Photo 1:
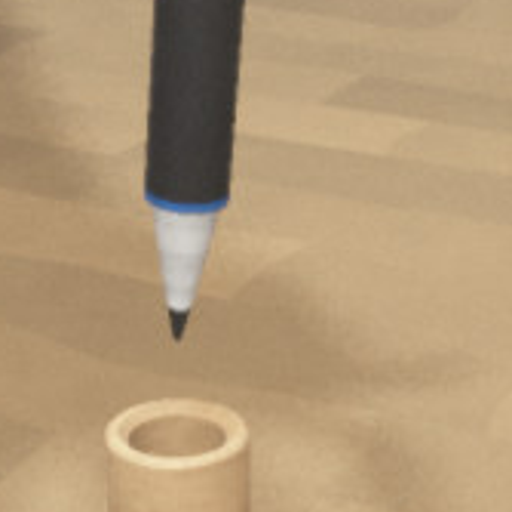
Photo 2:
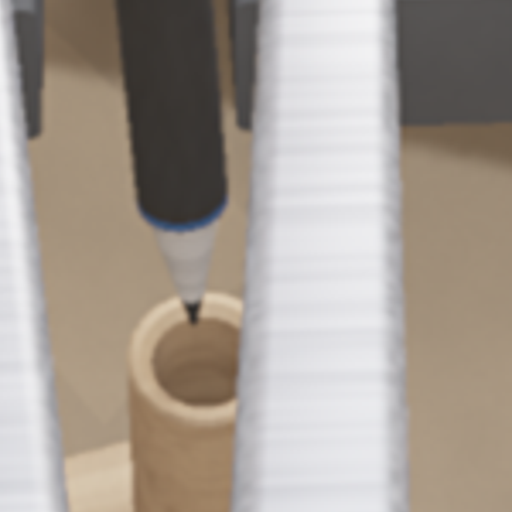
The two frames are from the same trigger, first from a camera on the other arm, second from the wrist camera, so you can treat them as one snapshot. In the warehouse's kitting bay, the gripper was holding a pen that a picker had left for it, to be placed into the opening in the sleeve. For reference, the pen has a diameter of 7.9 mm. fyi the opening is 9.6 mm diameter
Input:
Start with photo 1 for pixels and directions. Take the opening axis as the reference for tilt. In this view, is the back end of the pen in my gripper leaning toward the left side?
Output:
No
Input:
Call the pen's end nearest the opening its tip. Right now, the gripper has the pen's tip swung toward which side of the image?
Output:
Left
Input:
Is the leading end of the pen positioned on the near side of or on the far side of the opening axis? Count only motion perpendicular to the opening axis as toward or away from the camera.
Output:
Far side
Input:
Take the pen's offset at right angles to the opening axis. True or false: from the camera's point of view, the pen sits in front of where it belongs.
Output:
False
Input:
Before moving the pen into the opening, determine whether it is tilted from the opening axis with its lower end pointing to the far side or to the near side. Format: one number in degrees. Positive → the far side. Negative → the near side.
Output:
4
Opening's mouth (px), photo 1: (177, 429)
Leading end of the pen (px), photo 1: (177, 338)
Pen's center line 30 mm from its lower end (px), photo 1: (197, 37)
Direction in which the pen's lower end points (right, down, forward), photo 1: [-0.09, 0.90, 0.42]
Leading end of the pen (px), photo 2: (194, 321)
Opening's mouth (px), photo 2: (204, 355)
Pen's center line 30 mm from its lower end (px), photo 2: (169, 58)
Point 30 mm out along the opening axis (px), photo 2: (201, 123)
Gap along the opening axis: 8 mm
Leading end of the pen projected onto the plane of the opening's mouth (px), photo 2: (194, 382)
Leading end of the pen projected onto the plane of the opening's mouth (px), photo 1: (178, 415)
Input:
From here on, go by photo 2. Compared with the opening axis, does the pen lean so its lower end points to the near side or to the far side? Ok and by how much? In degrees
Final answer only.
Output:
Near side, 5°
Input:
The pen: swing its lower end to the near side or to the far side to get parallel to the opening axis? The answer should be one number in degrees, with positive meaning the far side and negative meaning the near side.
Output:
5
